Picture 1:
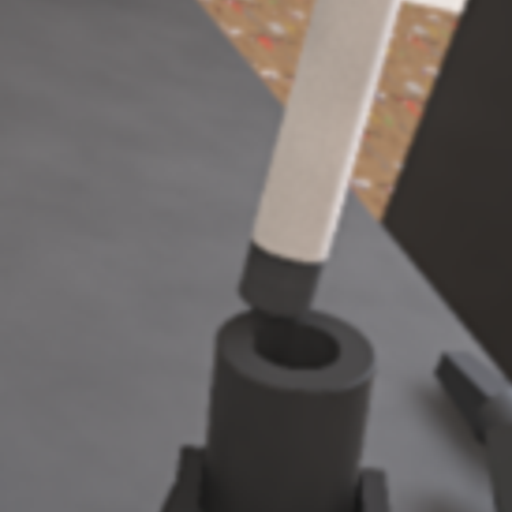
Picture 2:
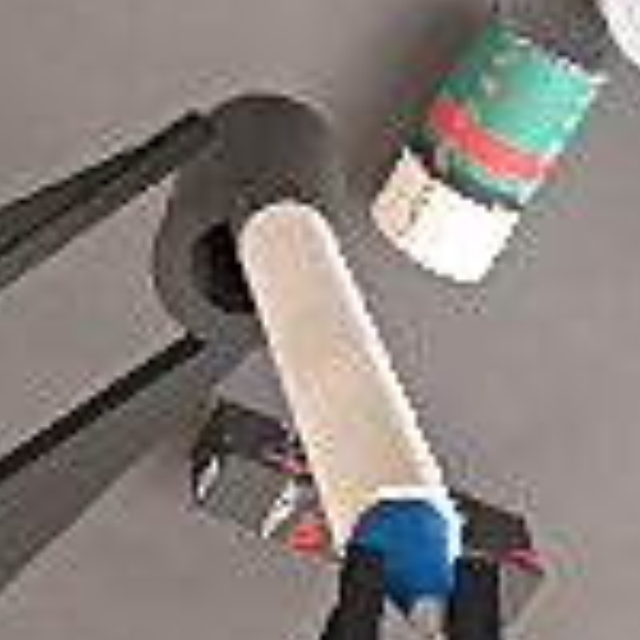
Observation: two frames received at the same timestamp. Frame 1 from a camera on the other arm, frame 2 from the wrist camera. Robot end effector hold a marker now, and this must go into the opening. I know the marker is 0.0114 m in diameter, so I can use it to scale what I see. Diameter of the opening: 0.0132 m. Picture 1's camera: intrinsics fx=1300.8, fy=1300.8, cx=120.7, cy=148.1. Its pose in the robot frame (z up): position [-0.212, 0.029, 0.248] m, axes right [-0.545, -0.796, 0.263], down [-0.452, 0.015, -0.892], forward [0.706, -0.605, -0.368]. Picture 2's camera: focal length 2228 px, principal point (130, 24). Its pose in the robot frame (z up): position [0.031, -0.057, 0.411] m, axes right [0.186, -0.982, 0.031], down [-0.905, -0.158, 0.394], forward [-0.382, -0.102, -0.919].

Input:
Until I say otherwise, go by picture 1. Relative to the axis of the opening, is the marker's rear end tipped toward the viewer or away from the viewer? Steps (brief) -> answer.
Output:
If it were straight, the marker would be seen about 60° from end-on
It's seen about 70° from end-on
Its rear end leans 70 - 60 = 10° away from the viewer, so its leading end points toward the viewer
Answer: away
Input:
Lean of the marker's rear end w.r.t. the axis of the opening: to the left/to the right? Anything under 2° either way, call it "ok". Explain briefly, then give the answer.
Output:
Leading end at (272, 305)
30 mm back along its center line: (324, 117)
If it were straight, that would be at (293, 121)
The difference has a component of 30.6 px to the right
At about 7.05 px/mm, that's 30.6 / 7.05 = 4.3 mm
Its rear end leans asin(4.3 / 30) = 8° that way, so its leading end points to the left
Answer: right
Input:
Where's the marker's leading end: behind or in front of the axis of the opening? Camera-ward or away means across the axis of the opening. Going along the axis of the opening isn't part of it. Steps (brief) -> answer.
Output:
Picture 1: leading end at (272, 305), opening at (295, 345)
Picture 2: leading end at (274, 215), opening at (240, 267)
Let g be the gap along the axis, d the offset away from picture 1's camera, and s the offset to the right in picture 1
s ≈ -4.1 mm
In picture 1 it looks 5.5 mm out along the axis: 0.85 g + 0.52 d + 0.01 s = 5.5
In picture 2 it looks -7.5 mm out along the axis: 0.37 g - 0.67 d + 0.64 s = -7.5
Solving: g = 1.5 mm, d = 8.1 mm
Answer: behind
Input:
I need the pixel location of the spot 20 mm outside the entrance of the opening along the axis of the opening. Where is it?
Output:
(311, 222)
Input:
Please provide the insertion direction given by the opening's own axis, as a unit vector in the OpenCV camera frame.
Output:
[-0.05, 0.92, 0.40]
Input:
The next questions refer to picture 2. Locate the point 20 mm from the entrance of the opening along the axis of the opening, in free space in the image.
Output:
(226, 328)
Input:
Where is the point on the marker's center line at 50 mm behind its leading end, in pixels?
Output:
(342, 390)
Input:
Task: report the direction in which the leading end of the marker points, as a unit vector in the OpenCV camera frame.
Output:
[-0.08, -0.29, 0.95]
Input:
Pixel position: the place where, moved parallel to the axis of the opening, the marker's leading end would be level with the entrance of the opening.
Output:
(274, 211)
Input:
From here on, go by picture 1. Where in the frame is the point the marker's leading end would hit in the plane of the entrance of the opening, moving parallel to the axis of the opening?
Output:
(271, 313)
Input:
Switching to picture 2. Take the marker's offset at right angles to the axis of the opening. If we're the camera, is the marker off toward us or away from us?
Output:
toward us
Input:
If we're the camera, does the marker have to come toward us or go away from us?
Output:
away from us
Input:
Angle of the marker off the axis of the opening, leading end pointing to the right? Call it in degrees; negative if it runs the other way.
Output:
-12
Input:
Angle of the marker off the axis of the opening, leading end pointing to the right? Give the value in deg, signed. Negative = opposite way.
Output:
-12
